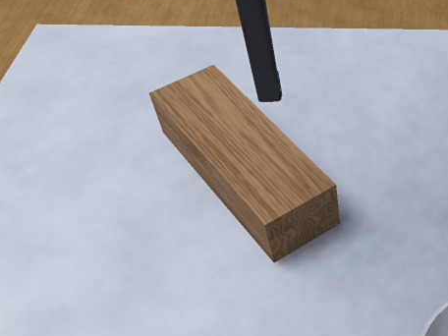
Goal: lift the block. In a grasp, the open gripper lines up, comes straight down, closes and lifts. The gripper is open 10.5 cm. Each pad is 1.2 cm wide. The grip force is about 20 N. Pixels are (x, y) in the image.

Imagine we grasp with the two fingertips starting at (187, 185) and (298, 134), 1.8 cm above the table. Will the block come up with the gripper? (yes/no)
yes
